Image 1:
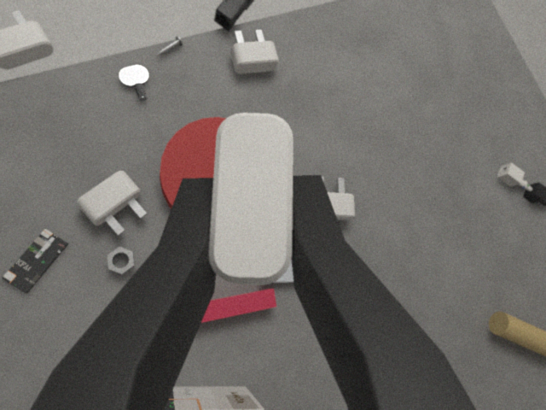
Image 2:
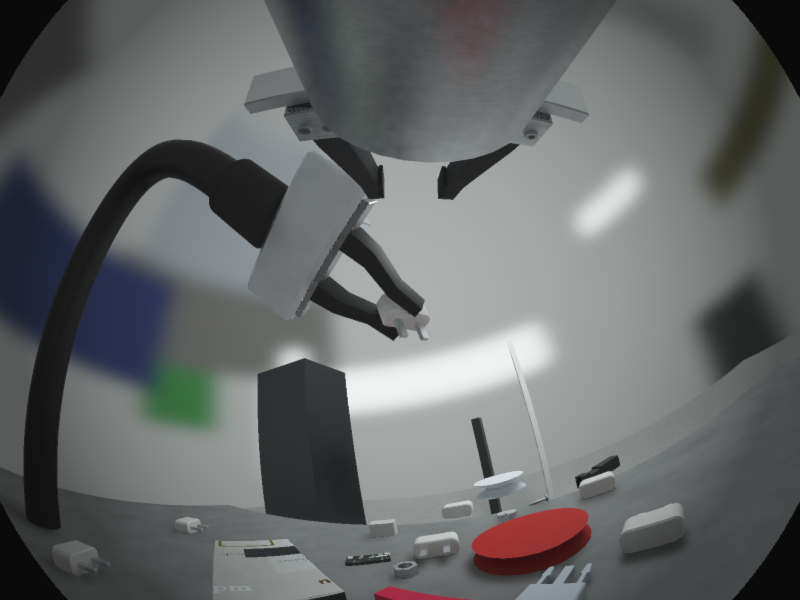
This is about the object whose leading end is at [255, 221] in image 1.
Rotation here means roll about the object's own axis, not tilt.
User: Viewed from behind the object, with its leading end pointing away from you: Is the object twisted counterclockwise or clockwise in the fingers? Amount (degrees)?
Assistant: 3° clockwise
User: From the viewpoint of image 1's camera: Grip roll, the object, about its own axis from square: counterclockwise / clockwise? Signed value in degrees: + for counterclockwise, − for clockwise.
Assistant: -3
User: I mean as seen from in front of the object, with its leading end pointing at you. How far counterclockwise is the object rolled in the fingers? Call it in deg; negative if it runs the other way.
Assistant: 3
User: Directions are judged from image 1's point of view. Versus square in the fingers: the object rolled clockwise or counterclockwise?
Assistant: clockwise
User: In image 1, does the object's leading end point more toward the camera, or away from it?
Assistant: away
